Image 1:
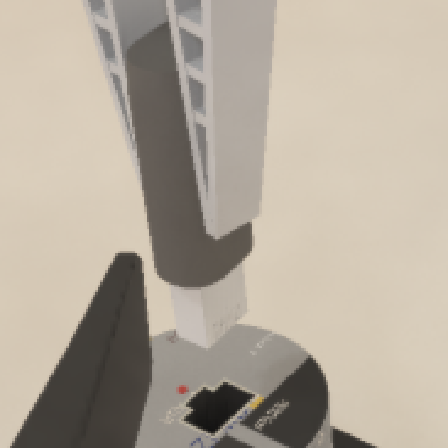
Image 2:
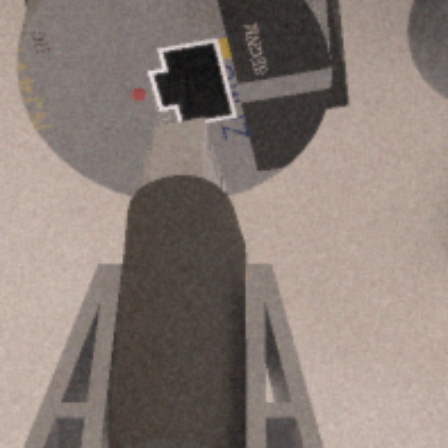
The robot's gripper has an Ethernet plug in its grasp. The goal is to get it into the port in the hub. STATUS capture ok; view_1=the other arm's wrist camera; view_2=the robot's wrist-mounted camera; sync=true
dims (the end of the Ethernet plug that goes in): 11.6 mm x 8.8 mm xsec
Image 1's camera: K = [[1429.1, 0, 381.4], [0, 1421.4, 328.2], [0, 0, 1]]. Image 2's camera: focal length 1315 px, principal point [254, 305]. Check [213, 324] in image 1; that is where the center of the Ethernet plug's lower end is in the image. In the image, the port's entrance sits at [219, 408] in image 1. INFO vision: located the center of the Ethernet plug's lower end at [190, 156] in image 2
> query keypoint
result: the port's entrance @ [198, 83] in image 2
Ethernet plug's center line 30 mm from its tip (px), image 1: [195, 184]
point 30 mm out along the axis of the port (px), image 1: [201, 280]
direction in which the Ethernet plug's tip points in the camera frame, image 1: [0.02, 0.75, 0.66]
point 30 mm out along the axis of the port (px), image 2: [191, 219]
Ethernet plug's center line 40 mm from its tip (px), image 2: [182, 379]
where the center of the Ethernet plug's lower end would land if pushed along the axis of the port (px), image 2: [194, 75]
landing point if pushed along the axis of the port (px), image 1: [223, 403]
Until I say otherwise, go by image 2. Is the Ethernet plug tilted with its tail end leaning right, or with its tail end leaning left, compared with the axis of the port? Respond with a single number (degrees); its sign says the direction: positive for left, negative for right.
-0.4
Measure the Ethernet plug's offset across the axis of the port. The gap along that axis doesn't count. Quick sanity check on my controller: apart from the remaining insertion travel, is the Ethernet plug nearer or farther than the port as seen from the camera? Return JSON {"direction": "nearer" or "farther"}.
{"direction": "nearer"}
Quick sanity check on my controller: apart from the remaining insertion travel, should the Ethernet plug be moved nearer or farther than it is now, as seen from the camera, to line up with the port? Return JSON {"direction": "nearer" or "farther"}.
{"direction": "farther"}
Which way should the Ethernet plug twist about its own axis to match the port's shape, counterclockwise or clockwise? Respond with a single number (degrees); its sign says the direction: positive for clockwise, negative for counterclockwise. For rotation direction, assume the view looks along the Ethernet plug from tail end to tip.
2.0
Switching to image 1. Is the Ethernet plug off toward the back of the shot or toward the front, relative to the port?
Toward the back
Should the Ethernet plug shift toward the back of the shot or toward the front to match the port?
Toward the front
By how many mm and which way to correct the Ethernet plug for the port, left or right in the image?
0.9 mm left
